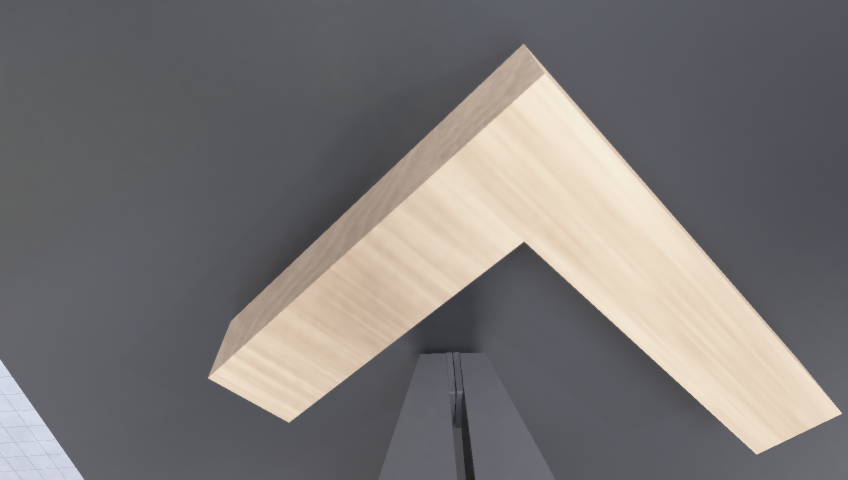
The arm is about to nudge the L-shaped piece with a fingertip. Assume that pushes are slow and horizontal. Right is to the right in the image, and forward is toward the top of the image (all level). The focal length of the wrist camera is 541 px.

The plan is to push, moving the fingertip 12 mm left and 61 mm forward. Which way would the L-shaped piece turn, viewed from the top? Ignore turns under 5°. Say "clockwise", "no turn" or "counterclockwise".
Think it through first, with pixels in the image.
The push goes from [451, 369] to [404, 173].
In the image, it goes mostly up.
The center of mass is at [545, 284]. Projected to the push's height, it's at [541, 272].
The push's line passes left of the center of mass.
Pushing up, left of the center of mass, turns it clockwise.
Answer: clockwise

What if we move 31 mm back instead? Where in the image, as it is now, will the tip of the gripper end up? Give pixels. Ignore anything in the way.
[448, 440]
